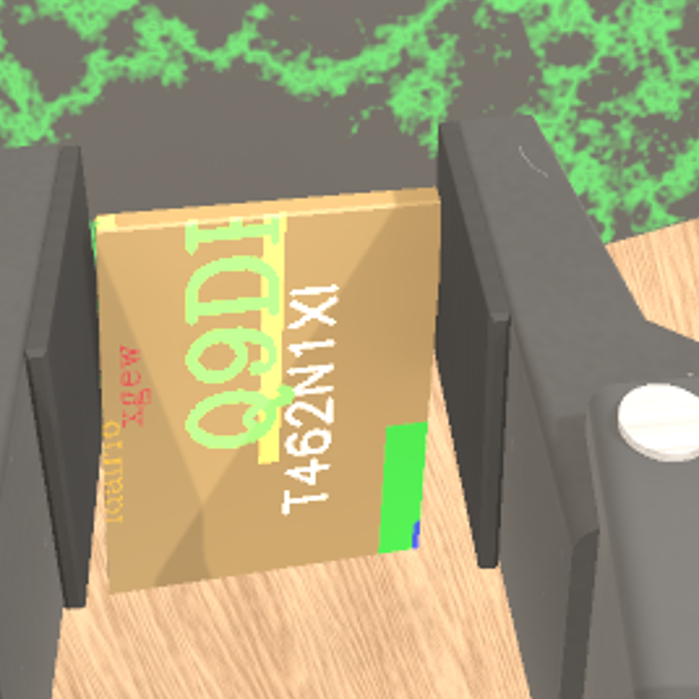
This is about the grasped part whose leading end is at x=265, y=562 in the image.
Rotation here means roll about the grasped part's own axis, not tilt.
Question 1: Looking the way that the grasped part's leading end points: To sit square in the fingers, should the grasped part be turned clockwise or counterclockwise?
clockwise
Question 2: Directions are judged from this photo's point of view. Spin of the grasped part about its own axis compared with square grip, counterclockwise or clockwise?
counterclockwise
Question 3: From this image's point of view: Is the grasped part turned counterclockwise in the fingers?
yes
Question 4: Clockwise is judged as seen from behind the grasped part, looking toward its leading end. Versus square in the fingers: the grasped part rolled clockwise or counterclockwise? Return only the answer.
counterclockwise
